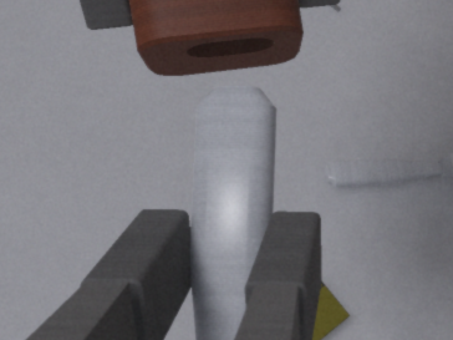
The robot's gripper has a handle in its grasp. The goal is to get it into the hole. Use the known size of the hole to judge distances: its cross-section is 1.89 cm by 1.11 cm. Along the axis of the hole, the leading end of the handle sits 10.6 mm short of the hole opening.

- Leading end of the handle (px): (237, 89)
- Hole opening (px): (230, 47)
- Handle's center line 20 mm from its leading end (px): (233, 184)
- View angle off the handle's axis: 73°
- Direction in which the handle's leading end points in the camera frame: [0.02, -0.99, 0.12]
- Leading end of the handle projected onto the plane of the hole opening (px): (229, 39)
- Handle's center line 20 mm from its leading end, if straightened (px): (253, 184)

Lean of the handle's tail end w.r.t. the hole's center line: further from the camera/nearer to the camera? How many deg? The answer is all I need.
5° nearer

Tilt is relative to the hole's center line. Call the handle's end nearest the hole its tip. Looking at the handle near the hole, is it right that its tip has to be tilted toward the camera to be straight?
Yes

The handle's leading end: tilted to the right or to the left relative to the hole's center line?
Right

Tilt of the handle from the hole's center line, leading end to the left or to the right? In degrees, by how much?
11° right

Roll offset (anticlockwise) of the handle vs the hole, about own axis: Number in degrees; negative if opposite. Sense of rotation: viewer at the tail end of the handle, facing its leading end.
12

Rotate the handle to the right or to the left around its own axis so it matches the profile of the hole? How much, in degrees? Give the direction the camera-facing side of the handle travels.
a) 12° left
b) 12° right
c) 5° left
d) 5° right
b

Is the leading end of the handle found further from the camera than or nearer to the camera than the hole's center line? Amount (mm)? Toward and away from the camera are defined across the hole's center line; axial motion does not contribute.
6.2 mm nearer
